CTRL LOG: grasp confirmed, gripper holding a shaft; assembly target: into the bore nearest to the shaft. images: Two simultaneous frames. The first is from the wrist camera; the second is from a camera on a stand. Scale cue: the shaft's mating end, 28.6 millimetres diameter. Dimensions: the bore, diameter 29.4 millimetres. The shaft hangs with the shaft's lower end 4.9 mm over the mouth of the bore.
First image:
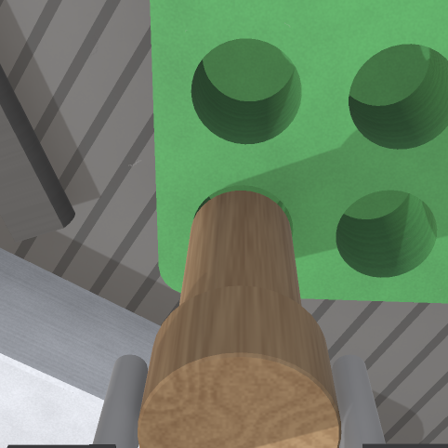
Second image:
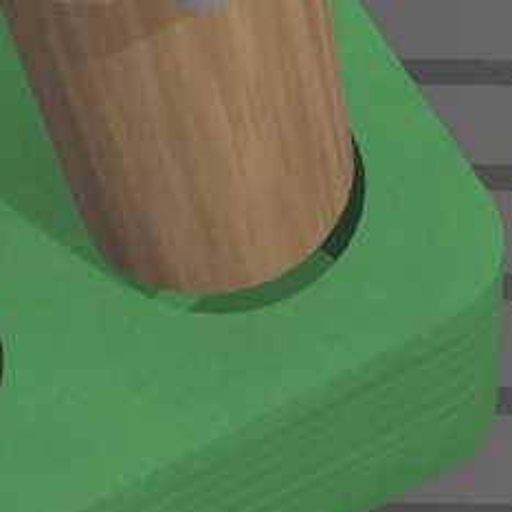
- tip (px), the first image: [240, 236]
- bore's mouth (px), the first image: [242, 230]
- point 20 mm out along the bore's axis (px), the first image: [240, 268]
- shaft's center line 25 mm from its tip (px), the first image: [240, 284]
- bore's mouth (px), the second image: [224, 187]
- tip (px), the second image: [213, 169]
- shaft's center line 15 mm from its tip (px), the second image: [191, 86]
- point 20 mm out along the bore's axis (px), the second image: [204, 80]
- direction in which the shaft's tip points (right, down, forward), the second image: [0.07, 0.38, 0.92]
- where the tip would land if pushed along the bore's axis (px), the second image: [217, 194]
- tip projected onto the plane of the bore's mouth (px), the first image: [241, 227]

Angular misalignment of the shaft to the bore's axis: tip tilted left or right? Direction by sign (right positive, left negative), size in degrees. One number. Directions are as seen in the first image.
-1

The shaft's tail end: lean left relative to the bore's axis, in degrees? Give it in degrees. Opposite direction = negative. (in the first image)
-1

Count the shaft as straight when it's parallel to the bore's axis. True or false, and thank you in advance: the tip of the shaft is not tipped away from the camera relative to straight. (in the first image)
False

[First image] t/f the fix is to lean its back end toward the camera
false

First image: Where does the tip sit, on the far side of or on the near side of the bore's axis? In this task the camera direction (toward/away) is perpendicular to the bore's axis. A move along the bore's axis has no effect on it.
near side

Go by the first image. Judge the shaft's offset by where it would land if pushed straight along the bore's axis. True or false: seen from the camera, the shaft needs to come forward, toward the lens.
False

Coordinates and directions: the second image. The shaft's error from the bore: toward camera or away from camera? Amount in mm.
Toward camera, 1 mm.

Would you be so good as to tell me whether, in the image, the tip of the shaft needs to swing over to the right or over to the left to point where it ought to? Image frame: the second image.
It needs to swing 2° over to the left.

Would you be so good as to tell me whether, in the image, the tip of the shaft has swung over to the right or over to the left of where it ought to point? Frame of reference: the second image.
It has swung 2° over to the right.
